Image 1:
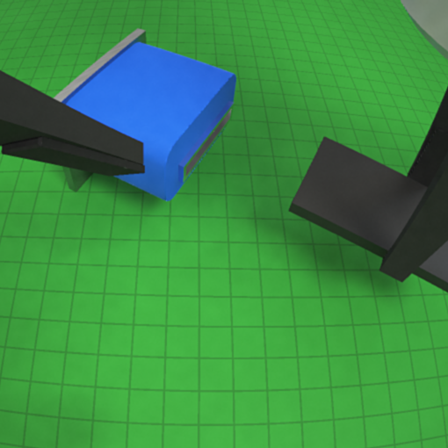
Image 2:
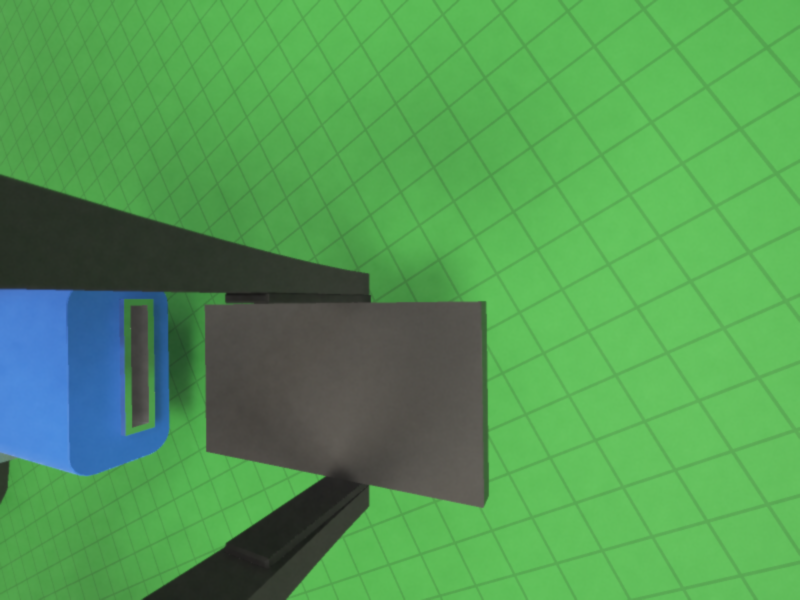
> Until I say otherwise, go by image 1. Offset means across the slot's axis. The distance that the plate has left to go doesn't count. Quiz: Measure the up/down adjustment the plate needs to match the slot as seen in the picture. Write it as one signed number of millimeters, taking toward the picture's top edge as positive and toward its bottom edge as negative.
-5.1 mm

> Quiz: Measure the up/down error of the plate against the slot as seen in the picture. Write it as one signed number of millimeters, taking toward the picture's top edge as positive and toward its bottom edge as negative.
+5.1 mm

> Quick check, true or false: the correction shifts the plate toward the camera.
False
